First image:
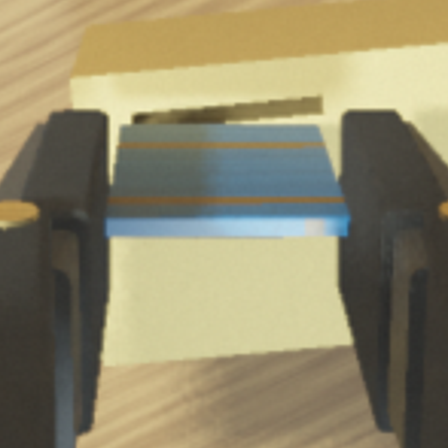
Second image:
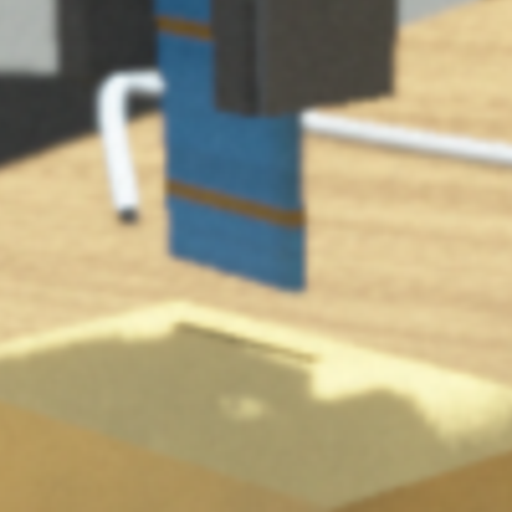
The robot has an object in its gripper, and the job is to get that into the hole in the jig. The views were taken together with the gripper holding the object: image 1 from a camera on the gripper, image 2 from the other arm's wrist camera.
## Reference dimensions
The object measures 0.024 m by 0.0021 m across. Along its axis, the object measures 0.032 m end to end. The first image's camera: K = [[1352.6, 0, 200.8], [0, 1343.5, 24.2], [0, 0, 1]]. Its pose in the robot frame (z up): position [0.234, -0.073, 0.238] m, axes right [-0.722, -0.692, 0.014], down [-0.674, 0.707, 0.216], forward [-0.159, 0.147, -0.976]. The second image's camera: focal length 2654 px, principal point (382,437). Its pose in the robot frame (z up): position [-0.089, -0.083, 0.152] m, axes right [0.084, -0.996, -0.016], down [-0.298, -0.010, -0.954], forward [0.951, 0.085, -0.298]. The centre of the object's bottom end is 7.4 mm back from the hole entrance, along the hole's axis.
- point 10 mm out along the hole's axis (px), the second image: (242,254)
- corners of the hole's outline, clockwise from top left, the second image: (167,324), (183,320), (327,358), (310,363)
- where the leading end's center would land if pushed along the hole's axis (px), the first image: (217,115)
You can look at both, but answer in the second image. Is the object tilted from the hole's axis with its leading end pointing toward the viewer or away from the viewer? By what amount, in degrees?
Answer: 0 deg
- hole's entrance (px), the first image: (227,113)
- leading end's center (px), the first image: (219,132)
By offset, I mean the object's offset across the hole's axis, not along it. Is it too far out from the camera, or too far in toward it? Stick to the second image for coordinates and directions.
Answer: Too far out from the camera, 0.9 mm.
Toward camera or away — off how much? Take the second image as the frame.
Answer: 0.9 mm away from the camera.
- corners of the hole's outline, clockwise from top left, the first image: (130,113), (322,95), (324,114), (132,131)
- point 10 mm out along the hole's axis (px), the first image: (230,137)
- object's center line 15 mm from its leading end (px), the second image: (231,142)
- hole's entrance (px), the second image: (245,341)
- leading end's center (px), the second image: (235,275)
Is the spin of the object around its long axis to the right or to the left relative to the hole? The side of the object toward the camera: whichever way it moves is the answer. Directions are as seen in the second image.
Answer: left
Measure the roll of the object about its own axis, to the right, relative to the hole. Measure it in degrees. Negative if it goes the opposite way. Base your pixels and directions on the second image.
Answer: -5
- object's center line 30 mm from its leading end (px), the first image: (227,220)
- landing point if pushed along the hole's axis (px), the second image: (237,339)
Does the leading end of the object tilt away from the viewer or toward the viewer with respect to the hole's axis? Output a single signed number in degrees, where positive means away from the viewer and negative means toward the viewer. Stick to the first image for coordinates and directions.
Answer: 0
